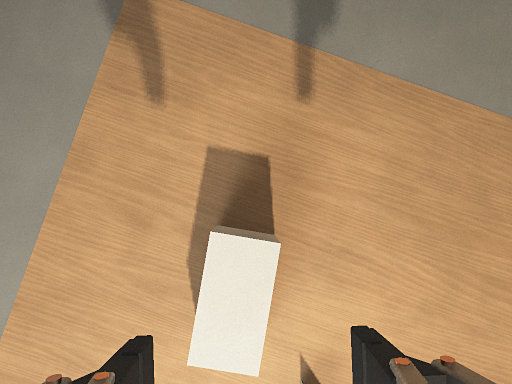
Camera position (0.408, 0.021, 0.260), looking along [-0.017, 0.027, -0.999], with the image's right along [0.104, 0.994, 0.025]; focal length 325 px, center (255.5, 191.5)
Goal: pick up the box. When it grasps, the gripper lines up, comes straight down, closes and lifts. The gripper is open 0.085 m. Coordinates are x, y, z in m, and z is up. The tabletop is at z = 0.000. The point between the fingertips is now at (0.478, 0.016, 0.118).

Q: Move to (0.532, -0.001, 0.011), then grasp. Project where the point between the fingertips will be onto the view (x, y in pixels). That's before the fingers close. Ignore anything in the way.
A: (235, 364)

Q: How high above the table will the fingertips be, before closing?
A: 0.011 m

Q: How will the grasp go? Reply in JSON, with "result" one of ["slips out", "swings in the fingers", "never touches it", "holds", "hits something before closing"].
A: {"result": "slips out"}
